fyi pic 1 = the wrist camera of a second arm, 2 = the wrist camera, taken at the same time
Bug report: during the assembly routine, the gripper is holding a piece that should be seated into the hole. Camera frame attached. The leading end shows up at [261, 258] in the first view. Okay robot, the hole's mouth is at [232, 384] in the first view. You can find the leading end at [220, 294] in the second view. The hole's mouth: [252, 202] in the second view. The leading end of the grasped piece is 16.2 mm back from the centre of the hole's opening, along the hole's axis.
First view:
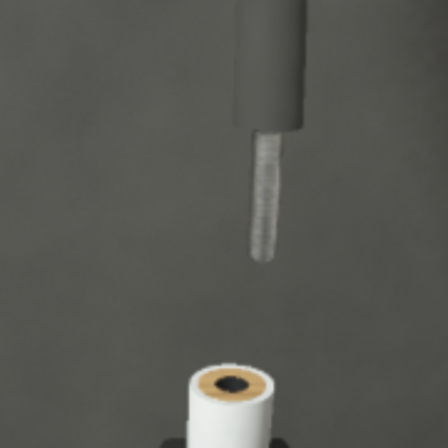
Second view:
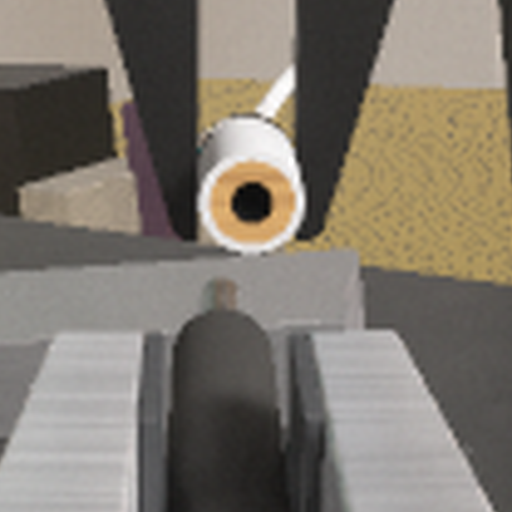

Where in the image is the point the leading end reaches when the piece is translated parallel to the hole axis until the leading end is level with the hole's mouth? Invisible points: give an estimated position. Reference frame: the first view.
[254, 365]
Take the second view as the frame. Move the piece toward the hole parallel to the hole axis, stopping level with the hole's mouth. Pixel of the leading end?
[218, 250]
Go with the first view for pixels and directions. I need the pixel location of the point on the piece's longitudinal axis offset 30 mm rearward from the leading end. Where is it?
[270, 32]
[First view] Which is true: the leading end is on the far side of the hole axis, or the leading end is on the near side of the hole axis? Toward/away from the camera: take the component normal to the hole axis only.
Far side
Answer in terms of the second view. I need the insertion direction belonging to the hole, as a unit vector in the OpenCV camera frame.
[0.00, -0.19, 0.98]
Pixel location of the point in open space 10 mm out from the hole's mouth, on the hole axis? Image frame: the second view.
[255, 226]
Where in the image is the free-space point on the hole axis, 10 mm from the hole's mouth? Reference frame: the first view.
[235, 317]
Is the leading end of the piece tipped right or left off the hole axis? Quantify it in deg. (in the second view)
0°
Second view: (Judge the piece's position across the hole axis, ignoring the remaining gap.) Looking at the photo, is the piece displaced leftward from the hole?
Yes
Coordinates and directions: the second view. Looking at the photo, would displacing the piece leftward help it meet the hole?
No
